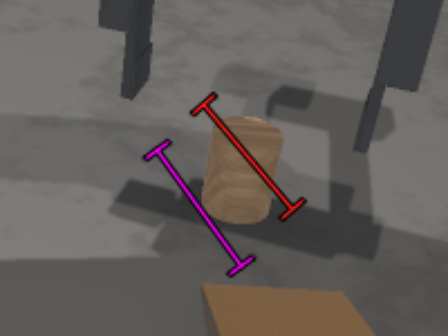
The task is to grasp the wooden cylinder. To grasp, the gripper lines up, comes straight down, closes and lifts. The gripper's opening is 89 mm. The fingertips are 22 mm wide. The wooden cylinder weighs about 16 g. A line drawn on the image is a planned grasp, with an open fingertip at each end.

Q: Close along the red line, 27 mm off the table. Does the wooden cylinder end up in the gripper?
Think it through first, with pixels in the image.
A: Open fingertips: (203, 104) and (292, 209)
Way in: clear.
The fingers overlap it by 10 mm from their tips.
Width at the pads: 29 mm
Once gripped, the pads press on it head-on.
Weight: about 16 g
Center of mass: (241, 169), 1 mm horizontally from the middle of where it's gripped
The pads can hold that.
Answer: Yes.
